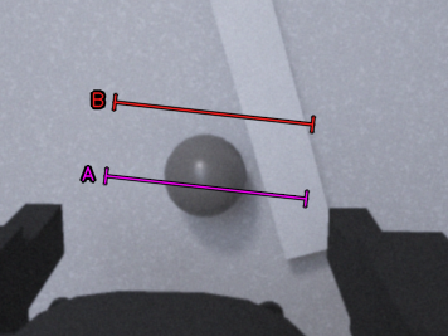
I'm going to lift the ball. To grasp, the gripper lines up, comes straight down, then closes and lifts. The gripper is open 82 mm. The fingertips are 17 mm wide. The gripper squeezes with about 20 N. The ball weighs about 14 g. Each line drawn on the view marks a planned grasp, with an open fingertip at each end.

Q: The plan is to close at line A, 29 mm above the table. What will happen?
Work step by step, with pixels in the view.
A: Open fingertips: [105, 175] and [306, 198]
Way in: clear.
The fingers overlap it by 6 mm from their tips.
They meet a corner or a slope.
That's too steep for friction to hold.
Answer: It slips out of the fingers as they lift.
